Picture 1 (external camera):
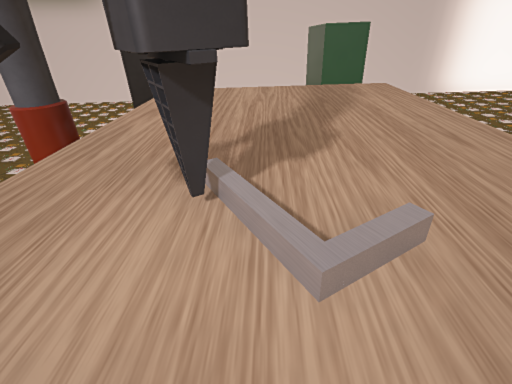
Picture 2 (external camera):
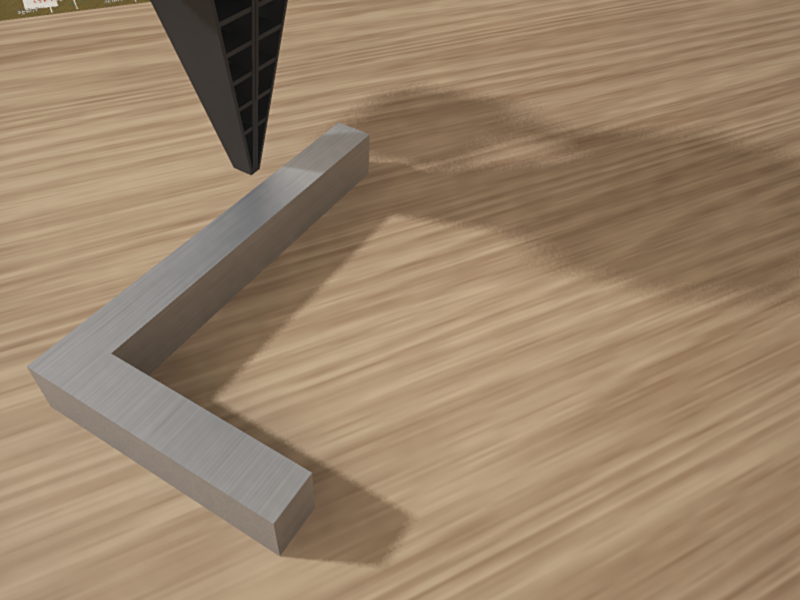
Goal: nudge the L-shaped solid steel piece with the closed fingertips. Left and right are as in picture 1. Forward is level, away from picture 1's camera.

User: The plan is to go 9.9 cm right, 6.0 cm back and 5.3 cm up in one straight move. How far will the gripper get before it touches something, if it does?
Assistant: All the way
